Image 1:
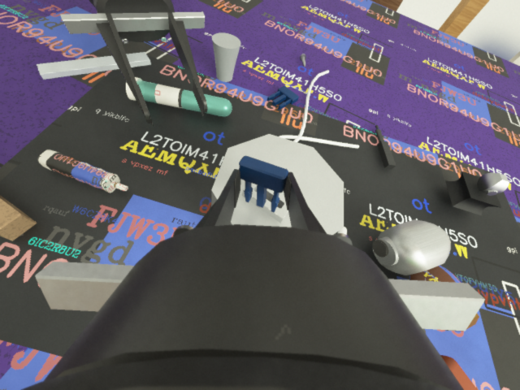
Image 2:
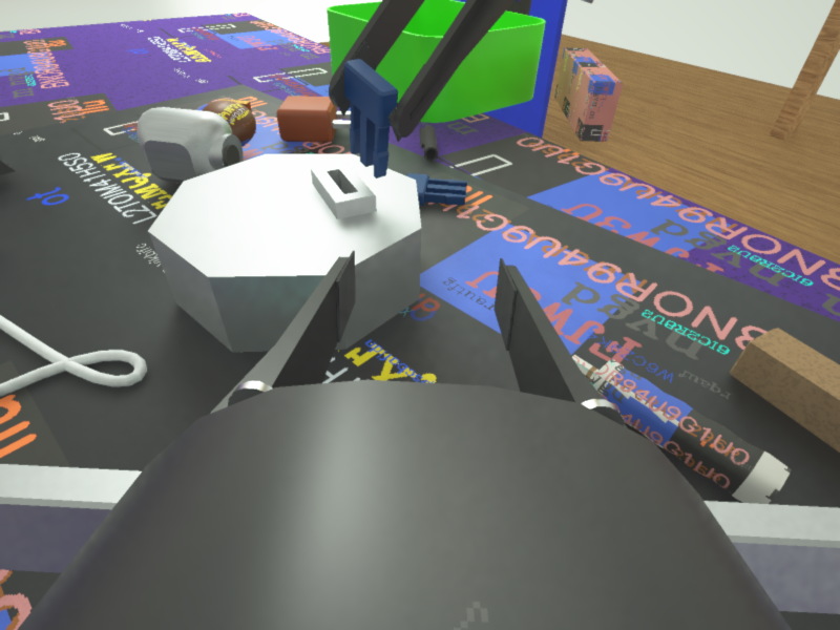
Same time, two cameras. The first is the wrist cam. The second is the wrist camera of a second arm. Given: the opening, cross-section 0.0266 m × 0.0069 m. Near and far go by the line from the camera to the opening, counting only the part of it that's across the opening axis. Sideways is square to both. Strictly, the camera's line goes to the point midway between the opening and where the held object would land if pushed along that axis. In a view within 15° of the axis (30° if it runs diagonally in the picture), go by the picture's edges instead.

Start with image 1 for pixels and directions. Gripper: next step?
Tilt the held clip's upper end 11° right and 2° closer to the camera, pivoting on its tip. Twist it 10° clockwise, as seen from its upper end. Shift the held clip 3 mm right and 13 mm farther from the camera. Then push it straight in.

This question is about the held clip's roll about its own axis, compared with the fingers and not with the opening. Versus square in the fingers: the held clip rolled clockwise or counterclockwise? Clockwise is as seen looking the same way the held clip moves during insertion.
Clockwise

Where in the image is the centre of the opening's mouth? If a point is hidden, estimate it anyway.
(269, 196)

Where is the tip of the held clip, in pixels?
(261, 204)

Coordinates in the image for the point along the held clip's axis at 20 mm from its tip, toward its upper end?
(262, 187)

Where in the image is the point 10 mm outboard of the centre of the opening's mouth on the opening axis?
(272, 190)

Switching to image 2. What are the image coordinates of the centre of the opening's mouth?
(341, 181)

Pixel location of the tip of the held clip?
(368, 163)

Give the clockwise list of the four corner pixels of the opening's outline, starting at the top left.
(325, 171), (339, 168), (358, 191), (344, 194)

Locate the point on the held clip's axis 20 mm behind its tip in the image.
(369, 122)

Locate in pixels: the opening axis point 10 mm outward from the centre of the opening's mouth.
(339, 159)

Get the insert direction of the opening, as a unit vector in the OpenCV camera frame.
[-0.02, 0.76, 0.65]

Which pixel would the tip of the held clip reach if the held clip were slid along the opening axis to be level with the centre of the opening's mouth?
(368, 176)

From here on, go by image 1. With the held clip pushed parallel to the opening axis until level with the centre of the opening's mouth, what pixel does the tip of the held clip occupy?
(259, 207)
